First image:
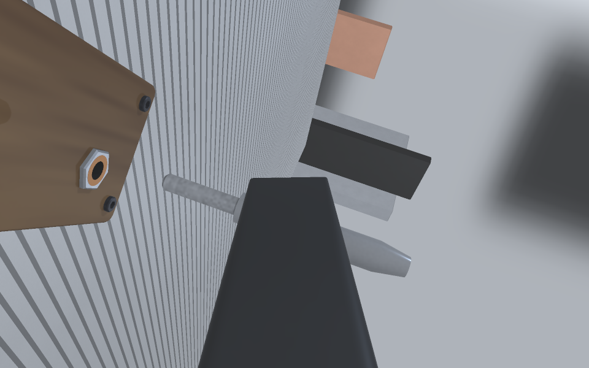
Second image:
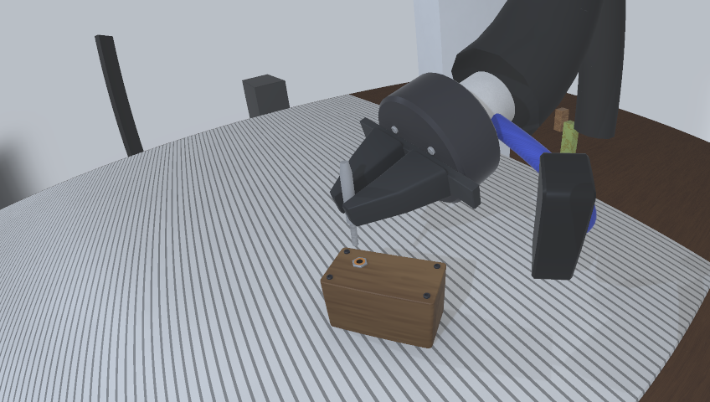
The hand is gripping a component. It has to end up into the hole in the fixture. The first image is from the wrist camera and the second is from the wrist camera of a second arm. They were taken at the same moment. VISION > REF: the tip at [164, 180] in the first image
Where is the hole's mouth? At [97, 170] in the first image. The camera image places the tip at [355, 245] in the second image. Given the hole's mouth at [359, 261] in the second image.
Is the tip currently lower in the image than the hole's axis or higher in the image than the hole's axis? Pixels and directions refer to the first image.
higher
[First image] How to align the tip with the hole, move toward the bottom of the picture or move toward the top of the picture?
down
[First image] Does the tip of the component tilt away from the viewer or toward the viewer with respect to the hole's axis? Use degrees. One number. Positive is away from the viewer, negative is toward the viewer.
0
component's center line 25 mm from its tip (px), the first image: [268, 217]
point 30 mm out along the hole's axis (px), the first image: [218, 214]
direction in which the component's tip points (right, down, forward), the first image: [-0.94, -0.33, 0.09]
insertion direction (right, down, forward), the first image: [-0.94, -0.33, 0.09]
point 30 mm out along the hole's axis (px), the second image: [354, 223]
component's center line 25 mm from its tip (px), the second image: [350, 211]
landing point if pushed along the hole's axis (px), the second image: [358, 264]
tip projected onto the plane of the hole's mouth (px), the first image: [101, 158]
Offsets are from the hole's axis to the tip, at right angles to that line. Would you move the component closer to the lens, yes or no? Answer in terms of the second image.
No
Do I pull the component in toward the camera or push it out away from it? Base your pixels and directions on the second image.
Push it out away from the camera, 3 mm.
